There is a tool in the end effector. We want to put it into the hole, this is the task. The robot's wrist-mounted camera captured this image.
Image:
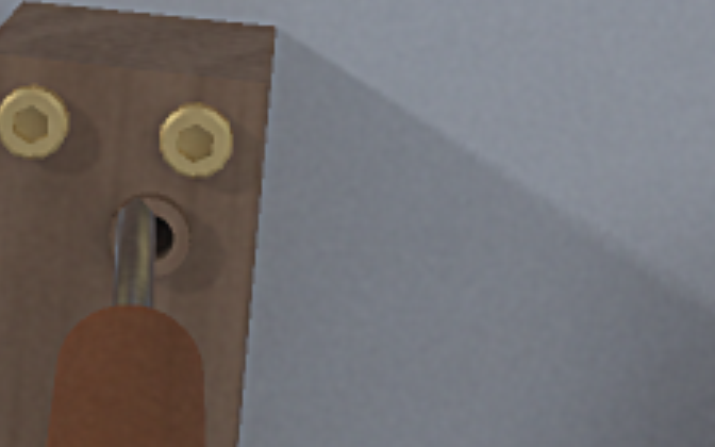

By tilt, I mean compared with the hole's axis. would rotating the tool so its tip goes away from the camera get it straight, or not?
yes

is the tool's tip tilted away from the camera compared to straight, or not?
no

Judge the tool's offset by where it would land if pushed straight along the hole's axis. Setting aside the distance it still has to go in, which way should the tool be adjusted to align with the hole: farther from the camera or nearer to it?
Farther

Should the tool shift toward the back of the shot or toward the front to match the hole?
Toward the back

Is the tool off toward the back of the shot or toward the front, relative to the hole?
Toward the front

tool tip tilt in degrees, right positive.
-6.4

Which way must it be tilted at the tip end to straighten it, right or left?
right

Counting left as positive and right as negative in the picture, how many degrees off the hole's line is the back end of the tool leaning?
-6.4°

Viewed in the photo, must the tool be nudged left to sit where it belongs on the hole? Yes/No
No

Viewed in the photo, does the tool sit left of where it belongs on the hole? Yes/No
Yes

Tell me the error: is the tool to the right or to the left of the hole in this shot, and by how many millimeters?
To the left, 2.0 millimeters
